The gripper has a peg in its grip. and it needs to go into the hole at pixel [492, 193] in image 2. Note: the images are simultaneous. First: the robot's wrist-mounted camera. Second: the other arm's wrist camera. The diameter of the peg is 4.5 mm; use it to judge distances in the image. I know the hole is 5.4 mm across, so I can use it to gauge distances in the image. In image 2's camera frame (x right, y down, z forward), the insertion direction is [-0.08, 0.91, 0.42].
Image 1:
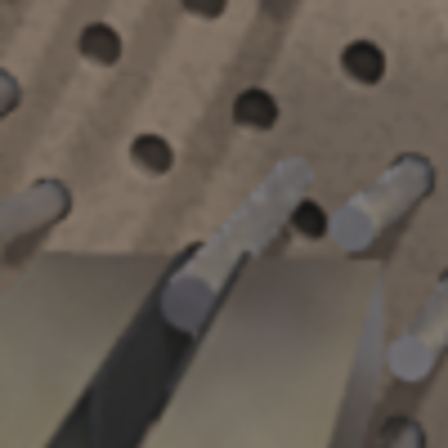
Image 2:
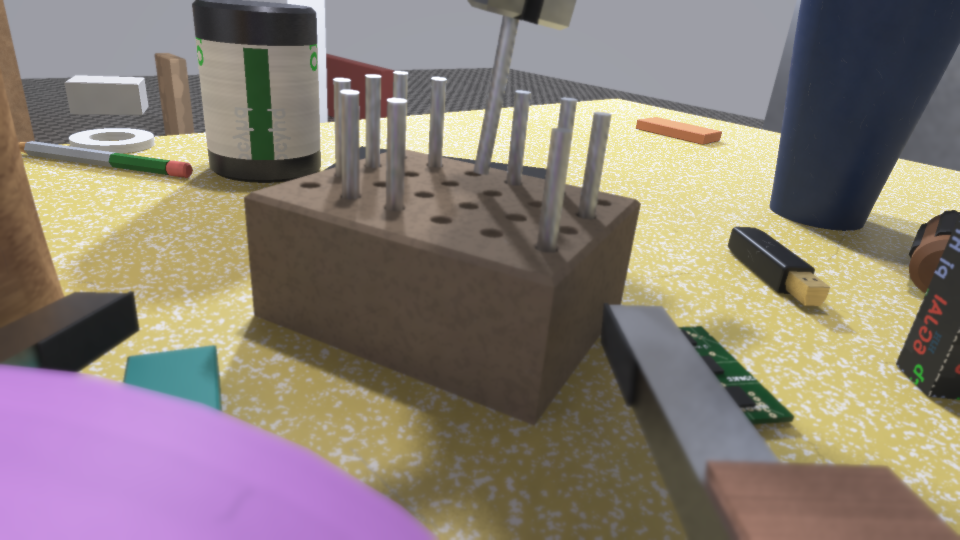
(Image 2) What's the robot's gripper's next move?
Swing the peg's tail end 6° left and 5° towards the camera, pivoting on its leading end. Move the peg 3.9 mm right and 4.9 mm towards the camera. Then push it straight in.
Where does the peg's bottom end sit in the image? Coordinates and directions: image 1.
[293, 176]
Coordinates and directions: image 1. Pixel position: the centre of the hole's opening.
[304, 222]
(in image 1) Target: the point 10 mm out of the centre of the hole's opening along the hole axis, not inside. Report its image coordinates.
[278, 241]
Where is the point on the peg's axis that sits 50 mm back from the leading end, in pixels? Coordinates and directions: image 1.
[198, 292]
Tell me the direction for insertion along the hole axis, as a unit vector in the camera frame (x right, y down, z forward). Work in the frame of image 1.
[0.16, -0.19, 0.97]
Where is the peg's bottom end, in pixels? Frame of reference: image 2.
[481, 172]
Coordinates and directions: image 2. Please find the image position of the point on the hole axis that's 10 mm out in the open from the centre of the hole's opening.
[495, 159]
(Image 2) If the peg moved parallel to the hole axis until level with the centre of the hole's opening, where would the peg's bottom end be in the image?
[479, 187]
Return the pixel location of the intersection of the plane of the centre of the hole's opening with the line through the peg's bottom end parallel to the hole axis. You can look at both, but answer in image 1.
[304, 169]
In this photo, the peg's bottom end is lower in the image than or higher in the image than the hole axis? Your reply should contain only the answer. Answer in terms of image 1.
Higher
